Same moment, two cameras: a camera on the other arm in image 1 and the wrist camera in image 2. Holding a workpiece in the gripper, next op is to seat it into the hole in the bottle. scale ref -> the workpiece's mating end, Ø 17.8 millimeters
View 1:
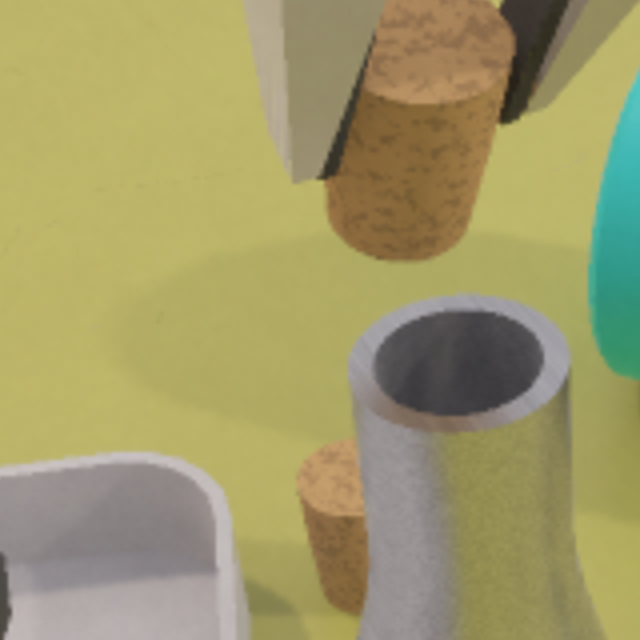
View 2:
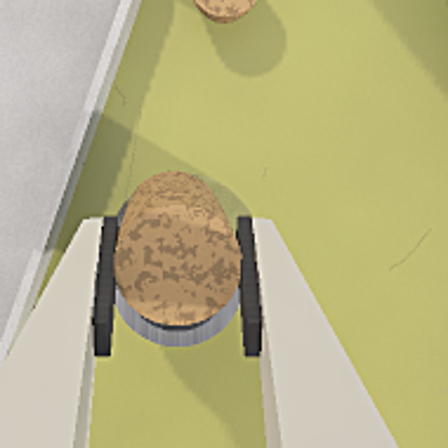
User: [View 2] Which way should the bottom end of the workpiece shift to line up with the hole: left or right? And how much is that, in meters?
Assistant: right, 0.0003 m

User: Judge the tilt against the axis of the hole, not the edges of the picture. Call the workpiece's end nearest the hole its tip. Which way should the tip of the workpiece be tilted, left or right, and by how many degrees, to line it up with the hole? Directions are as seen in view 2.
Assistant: Right, 3 degrees

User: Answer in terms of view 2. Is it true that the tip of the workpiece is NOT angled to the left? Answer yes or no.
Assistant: no

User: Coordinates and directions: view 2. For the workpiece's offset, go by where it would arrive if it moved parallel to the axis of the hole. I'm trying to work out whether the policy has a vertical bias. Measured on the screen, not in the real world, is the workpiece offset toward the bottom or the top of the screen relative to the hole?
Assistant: Top

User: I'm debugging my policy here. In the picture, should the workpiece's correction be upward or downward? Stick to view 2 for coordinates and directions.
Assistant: Downward

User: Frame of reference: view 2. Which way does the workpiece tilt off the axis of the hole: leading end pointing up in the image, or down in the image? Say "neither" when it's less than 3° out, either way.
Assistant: up
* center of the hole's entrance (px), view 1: (458, 360)
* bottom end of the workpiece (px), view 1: (398, 209)
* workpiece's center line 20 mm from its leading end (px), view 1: (415, 68)
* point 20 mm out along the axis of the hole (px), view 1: (446, 206)
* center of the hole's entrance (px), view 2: (177, 280)
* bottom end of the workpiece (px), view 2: (173, 216)
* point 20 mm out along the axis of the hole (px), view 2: (173, 293)
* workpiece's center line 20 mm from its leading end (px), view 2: (177, 256)
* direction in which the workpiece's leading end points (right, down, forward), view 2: [-0.03, -0.27, 0.96]
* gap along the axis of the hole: 0.0129 m
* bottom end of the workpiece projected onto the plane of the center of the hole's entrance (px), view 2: (175, 212)
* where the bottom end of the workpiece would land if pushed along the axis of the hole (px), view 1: (407, 304)

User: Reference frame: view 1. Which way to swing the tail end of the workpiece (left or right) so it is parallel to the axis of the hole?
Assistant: left
